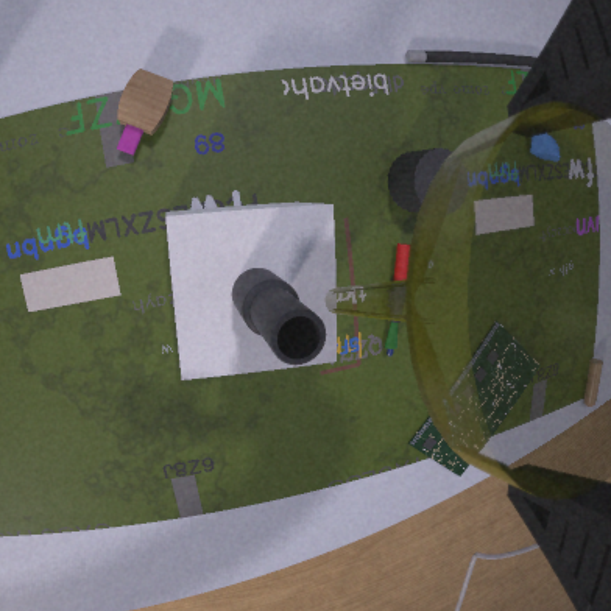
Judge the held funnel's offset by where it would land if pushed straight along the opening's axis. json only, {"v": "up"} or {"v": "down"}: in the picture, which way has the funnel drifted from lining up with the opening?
{"v": "up"}

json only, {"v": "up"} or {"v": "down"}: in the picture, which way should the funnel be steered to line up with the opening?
{"v": "down"}

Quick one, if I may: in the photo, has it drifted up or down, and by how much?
Up, 11 mm

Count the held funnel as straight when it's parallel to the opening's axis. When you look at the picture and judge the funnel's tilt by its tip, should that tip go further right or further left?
The tip should go further right.

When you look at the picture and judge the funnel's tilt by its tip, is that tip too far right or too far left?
The tip is too far left.

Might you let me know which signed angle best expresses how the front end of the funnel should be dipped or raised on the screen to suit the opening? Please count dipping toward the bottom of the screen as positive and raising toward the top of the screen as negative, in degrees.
-13°

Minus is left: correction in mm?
-10 mm

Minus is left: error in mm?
10 mm

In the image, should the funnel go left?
Yes
